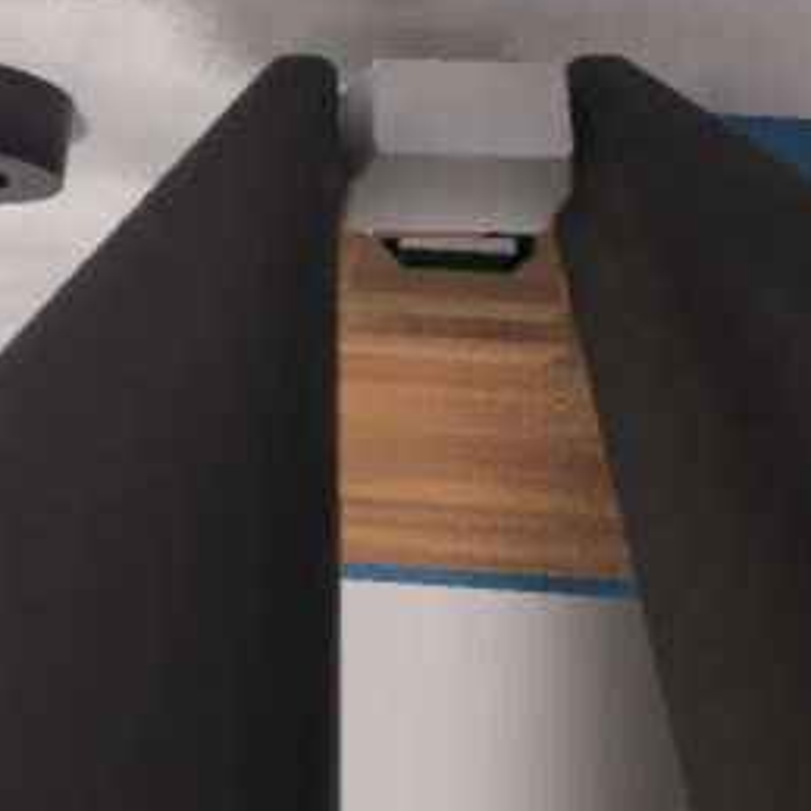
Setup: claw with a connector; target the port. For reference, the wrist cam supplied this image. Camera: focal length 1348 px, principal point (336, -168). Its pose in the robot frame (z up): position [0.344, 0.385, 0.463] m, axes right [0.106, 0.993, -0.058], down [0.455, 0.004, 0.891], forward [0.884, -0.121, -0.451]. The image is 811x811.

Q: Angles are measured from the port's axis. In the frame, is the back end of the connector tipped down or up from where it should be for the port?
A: up
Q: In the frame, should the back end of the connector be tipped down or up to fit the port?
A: down
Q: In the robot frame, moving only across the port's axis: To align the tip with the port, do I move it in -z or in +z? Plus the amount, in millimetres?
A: +z, 0.2 mm
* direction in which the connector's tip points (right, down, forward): [-0.07, 0.54, 0.84]
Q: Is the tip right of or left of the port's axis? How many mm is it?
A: left, 3.8 mm
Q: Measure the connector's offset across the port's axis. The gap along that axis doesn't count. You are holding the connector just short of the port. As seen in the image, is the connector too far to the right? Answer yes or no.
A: No
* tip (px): (425, 213)
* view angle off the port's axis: 11 degrees
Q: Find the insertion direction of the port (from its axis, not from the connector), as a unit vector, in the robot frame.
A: [0.99, -0.11, 0.00]
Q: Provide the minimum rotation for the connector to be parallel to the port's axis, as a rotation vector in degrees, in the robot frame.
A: [1, 6, 4]
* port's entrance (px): (458, 241)
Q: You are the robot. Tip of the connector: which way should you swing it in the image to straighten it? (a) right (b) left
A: a
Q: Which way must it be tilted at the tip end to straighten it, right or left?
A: right
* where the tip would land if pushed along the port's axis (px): (418, 237)
